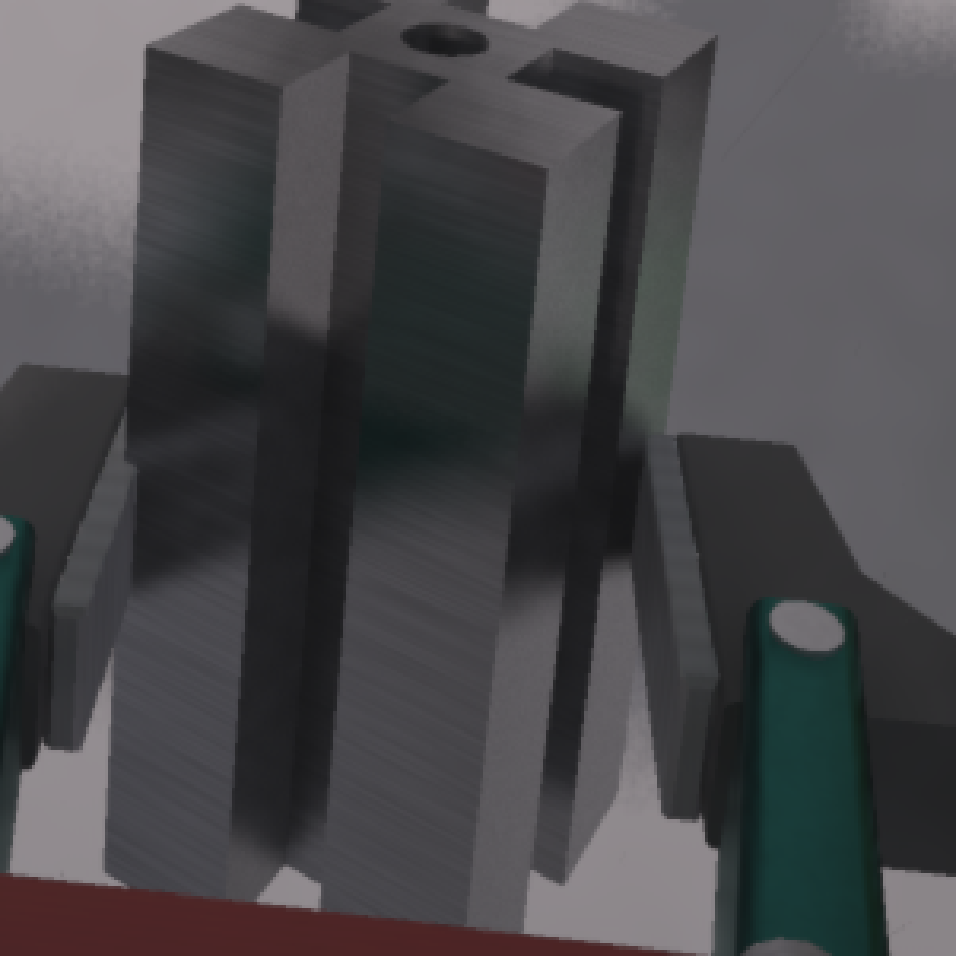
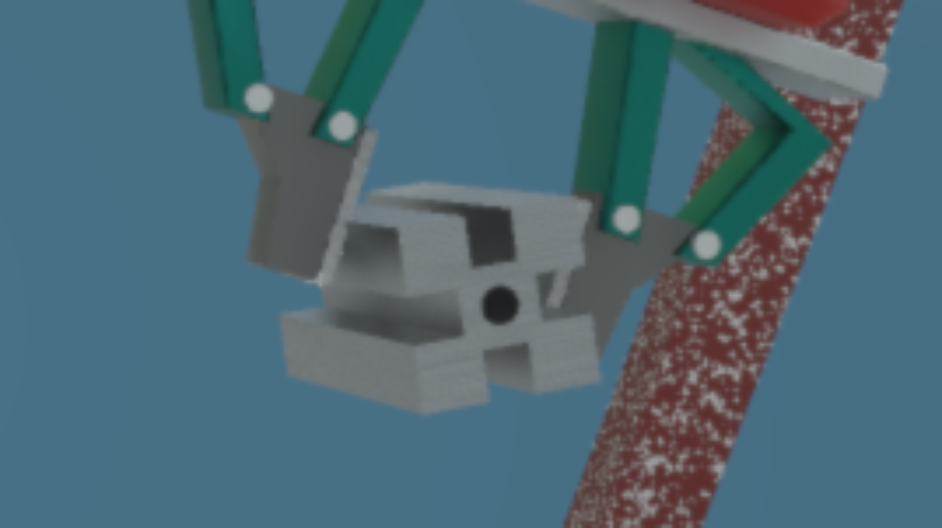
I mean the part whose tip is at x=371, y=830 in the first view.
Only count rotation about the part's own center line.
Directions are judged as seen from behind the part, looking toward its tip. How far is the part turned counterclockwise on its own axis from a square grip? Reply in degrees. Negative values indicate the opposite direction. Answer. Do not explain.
-27
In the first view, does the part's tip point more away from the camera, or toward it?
Away
